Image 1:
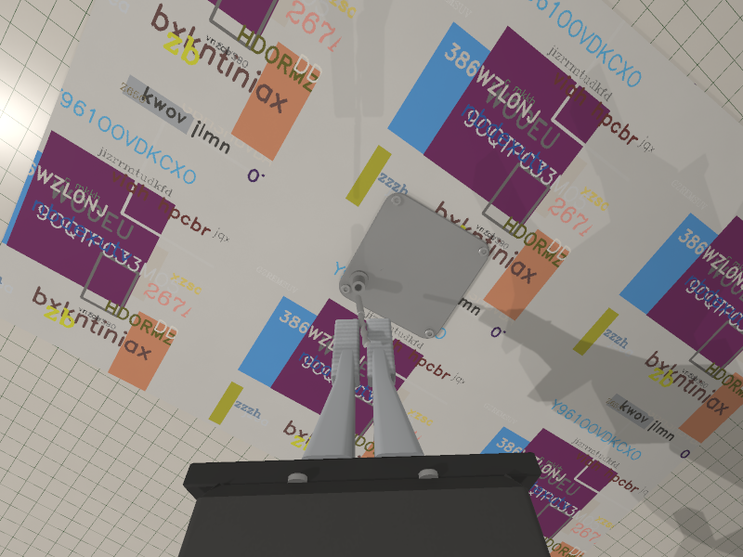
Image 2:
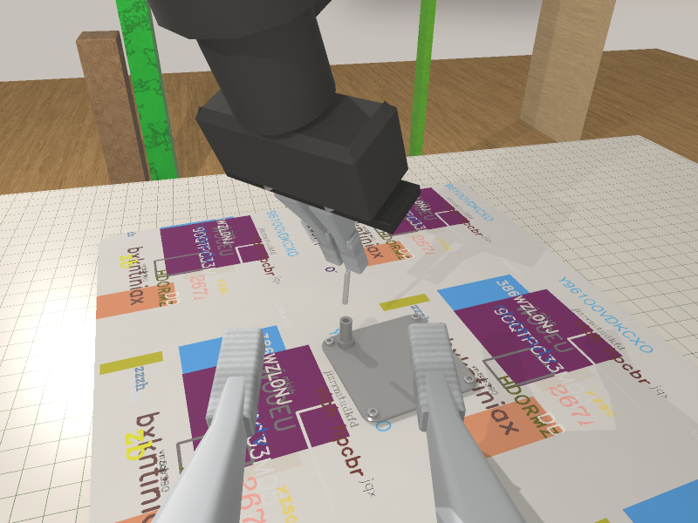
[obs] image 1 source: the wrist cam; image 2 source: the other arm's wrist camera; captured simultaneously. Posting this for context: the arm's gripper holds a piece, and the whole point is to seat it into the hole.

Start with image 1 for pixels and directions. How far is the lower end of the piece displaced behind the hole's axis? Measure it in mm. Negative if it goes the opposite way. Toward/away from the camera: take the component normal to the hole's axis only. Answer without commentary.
+1.3

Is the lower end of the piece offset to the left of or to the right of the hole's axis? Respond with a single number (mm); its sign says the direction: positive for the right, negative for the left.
+0.2

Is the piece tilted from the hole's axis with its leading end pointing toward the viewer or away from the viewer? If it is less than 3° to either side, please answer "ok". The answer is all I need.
ok
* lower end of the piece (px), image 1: (358, 297)
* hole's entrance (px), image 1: (358, 287)
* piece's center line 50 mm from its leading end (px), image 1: (366, 342)
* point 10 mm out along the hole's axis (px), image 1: (358, 293)
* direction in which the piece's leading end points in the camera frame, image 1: [-0.10, -0.28, 0.95]
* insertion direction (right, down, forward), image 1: [-0.02, -0.26, 0.97]
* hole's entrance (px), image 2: (346, 320)
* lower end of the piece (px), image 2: (345, 303)
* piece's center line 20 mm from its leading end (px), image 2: (347, 276)
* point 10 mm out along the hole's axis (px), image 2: (346, 306)
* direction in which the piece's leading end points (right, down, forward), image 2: [-0.07, 0.79, 0.61]
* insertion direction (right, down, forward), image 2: [-0.01, 0.84, 0.55]
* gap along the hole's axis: 13.4 mm
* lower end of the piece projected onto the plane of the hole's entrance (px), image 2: (344, 321)
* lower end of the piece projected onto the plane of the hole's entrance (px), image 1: (358, 290)
